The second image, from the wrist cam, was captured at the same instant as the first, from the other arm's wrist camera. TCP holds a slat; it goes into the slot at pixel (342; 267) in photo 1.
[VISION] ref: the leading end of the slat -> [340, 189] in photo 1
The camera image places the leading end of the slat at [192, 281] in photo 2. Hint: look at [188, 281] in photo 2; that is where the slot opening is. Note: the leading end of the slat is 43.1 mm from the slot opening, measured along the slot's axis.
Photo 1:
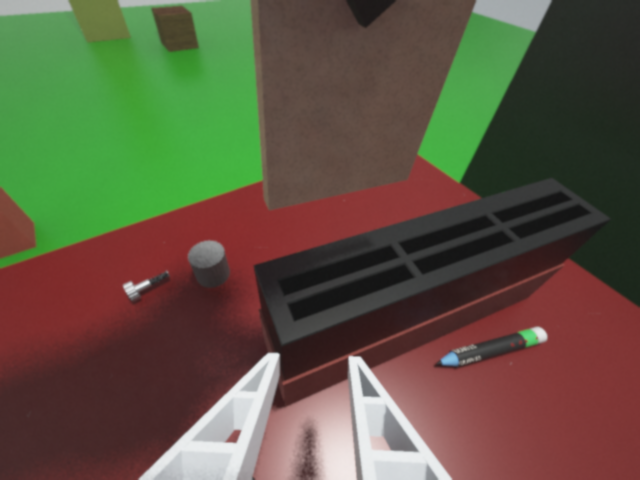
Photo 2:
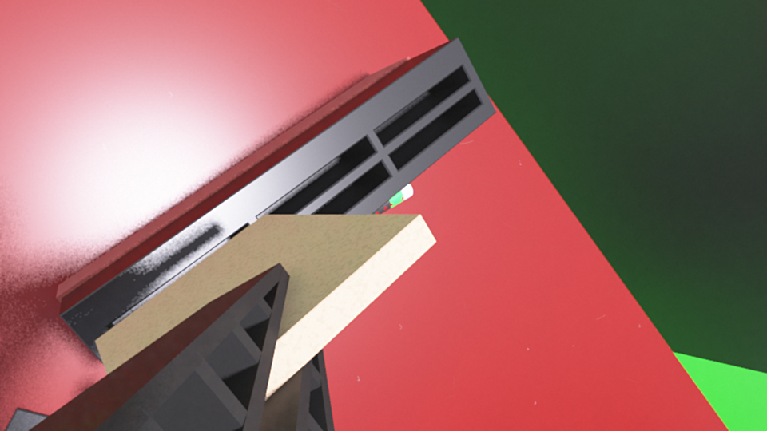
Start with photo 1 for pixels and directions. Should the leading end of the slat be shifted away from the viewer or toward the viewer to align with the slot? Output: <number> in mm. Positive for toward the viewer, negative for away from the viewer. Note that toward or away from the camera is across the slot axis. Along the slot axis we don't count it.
+5.3
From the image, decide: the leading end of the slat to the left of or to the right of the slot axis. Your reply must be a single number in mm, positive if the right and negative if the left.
-6.2
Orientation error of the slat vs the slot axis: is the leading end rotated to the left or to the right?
left
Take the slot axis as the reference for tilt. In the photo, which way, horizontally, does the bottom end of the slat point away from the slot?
Left
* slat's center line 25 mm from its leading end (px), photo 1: [350, 129]
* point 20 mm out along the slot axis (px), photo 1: [347, 240]
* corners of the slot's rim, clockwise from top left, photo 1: [278, 280], [391, 244], [399, 256], [284, 294]
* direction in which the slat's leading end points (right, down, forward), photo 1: [-0.09, 0.65, 0.76]
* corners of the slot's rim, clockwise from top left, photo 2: [107, 327], [247, 223], [259, 240], [122, 344]
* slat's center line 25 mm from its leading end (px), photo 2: [214, 291]
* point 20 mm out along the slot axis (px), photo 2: [199, 287]
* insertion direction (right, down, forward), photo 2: [-0.50, 0.00, 0.87]
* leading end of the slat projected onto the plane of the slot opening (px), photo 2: [170, 268]
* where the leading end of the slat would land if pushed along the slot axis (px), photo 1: [330, 257]
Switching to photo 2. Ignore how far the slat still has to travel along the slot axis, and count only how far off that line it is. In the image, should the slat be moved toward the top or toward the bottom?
Bottom
